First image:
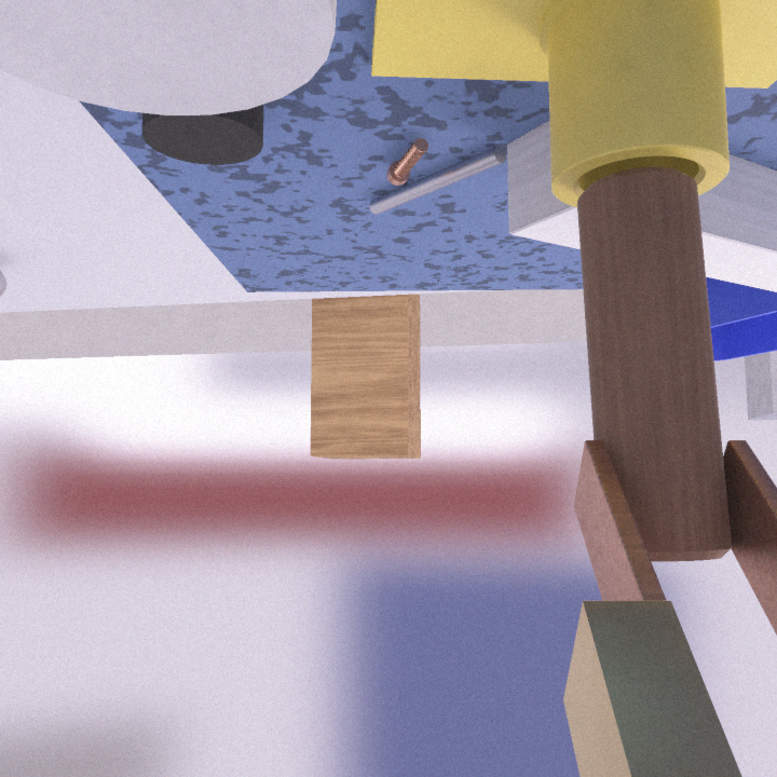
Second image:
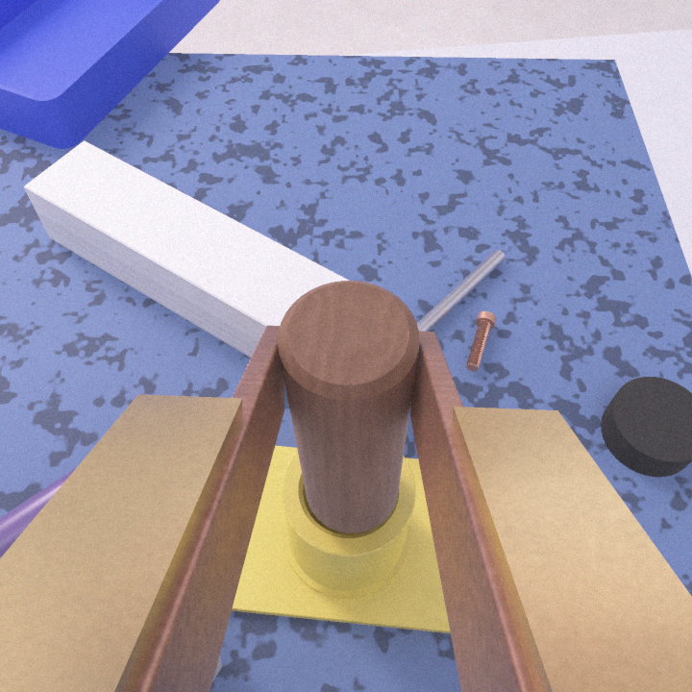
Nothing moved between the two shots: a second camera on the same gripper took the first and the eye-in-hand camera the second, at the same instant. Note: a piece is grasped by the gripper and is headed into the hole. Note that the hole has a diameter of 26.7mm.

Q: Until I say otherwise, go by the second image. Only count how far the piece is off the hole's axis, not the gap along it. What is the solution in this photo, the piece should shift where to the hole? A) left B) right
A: A
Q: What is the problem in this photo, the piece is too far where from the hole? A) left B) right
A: B
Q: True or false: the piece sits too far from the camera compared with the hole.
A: False
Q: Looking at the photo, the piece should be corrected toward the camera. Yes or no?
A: No
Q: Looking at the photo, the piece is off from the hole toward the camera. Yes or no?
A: Yes
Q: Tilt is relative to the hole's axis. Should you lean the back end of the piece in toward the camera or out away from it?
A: away
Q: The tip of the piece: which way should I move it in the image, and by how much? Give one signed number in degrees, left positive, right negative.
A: 2°
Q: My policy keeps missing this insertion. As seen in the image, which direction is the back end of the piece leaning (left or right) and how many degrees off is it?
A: Left, 2 degrees
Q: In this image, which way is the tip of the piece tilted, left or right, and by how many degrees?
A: Right, 2 degrees
